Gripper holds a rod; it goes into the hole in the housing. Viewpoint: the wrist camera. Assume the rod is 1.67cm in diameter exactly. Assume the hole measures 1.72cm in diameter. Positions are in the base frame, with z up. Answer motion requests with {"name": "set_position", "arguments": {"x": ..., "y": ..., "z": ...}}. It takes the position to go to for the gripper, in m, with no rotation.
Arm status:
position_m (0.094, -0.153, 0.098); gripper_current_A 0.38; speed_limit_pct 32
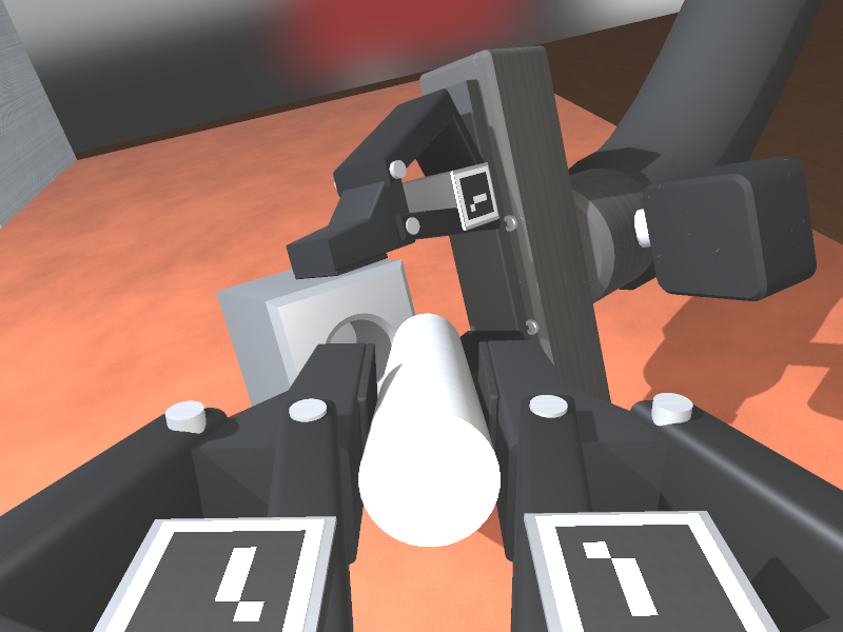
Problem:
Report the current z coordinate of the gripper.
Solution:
0.098
